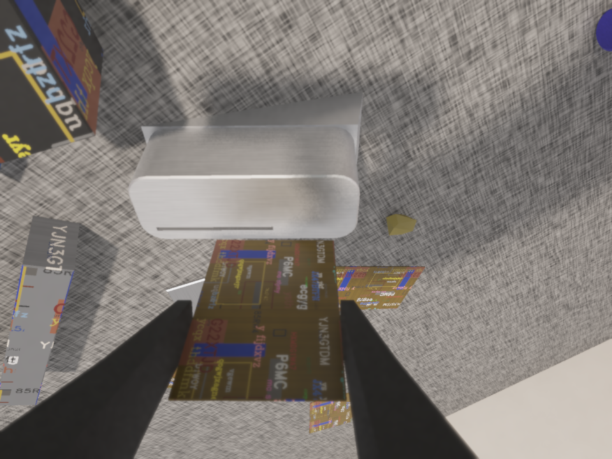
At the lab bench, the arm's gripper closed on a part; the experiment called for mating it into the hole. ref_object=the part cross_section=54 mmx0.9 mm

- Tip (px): [275, 240]
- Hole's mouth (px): [214, 228]
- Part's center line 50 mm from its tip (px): [266, 316]
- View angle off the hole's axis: 47°
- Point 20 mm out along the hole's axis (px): [207, 261]
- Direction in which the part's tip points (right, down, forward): [0.01, -0.54, 0.84]
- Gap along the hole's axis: 7 mm
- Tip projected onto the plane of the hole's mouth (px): [276, 229]
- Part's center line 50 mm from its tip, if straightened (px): [267, 335]

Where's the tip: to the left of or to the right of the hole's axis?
Right

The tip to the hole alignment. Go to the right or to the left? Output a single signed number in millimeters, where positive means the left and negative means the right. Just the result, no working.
29

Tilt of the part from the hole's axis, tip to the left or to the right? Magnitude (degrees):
Right, 2°

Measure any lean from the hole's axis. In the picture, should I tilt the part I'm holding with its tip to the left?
Yes

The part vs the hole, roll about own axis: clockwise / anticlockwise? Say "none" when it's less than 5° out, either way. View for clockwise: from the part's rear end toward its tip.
none

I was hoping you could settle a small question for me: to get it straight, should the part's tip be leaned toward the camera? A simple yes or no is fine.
Yes
